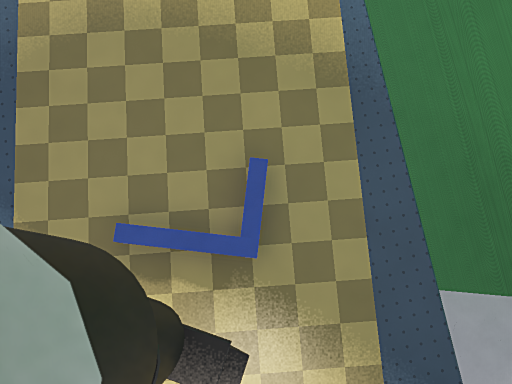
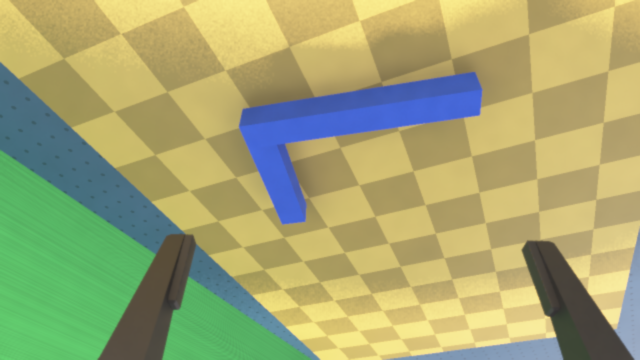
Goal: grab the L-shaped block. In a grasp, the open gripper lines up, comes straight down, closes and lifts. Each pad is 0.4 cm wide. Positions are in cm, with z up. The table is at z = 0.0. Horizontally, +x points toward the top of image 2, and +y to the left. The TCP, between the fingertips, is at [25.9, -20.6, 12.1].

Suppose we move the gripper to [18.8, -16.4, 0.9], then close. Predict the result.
It's held firmly, and lifts cleanly.

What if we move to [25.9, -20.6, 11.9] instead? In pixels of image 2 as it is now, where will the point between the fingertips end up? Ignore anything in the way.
[358, 232]

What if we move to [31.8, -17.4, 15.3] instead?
[85, 159]
